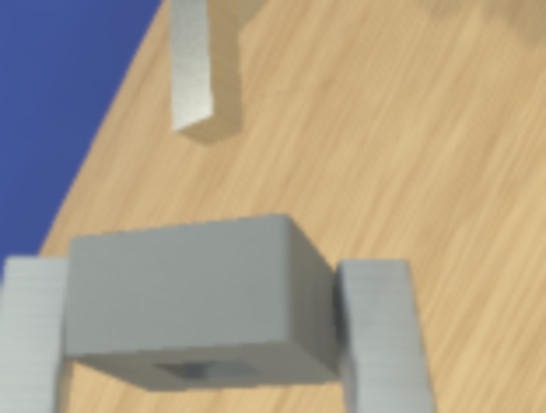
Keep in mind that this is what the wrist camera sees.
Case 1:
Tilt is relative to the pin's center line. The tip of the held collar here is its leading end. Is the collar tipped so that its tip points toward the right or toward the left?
Its tip points toward the right.

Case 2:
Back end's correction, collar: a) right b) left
a

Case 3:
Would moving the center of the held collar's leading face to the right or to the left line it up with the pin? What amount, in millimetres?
0 mm

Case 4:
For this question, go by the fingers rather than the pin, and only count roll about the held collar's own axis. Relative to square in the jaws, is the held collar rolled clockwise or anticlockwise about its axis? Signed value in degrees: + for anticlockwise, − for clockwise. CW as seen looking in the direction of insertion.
19.7

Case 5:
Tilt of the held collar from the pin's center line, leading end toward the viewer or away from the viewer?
Toward

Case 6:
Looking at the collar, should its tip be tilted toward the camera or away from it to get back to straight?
away

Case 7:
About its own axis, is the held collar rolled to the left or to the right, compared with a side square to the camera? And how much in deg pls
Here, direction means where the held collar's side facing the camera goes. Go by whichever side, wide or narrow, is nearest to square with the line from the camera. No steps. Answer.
Left, 19.4°

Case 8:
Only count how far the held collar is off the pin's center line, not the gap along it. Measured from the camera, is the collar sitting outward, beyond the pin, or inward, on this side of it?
Inward

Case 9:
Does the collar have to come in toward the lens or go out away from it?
out

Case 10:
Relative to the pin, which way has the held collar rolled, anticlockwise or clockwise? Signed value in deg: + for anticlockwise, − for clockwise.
-20.4

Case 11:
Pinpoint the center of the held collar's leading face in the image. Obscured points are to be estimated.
[211, 258]

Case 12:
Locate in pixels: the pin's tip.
[208, 131]

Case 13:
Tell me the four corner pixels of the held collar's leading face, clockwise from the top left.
[65, 236], [288, 211], [341, 276], [153, 293]

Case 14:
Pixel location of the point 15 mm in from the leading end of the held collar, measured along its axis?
[211, 358]

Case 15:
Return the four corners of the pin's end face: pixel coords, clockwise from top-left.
[172, 131], [211, 114], [244, 131], [205, 147]

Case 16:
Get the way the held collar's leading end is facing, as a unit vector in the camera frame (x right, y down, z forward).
[0.01, -0.95, 0.32]

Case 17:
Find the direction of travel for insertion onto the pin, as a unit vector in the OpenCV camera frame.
[-0.03, -0.93, 0.36]

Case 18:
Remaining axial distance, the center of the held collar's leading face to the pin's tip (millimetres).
26 mm

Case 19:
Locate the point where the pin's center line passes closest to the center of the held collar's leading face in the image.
[215, 278]

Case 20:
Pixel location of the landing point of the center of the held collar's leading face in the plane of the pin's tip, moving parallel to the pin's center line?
[205, 103]
